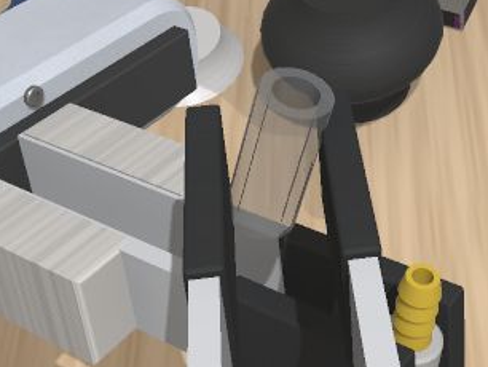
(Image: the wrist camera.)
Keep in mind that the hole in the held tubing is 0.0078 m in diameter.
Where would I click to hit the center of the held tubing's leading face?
[260, 213]
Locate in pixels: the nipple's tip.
[422, 276]
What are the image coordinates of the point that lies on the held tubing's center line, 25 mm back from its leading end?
[293, 103]
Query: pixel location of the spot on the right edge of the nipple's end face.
[440, 278]
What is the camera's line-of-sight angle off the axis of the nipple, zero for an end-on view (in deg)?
44°
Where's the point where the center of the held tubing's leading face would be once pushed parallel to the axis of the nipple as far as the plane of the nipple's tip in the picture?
[259, 219]
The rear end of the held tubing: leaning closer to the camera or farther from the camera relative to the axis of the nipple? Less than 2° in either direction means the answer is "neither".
neither
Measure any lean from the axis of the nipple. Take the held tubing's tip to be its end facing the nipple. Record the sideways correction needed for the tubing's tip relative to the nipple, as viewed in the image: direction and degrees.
Right, 9°
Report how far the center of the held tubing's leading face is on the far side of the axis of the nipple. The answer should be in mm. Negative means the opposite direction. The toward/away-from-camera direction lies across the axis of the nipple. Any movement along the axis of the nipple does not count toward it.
+8
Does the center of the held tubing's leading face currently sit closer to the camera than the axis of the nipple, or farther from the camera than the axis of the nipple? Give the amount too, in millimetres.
Farther, 8 mm
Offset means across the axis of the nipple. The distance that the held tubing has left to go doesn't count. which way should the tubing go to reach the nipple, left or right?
right
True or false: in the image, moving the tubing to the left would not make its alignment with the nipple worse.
False
